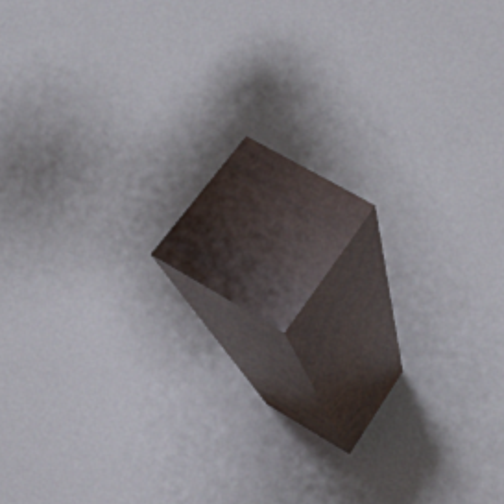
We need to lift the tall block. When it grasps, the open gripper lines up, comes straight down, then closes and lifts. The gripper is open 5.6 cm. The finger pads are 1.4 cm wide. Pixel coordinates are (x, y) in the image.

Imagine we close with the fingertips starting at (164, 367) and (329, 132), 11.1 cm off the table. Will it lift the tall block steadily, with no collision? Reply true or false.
false
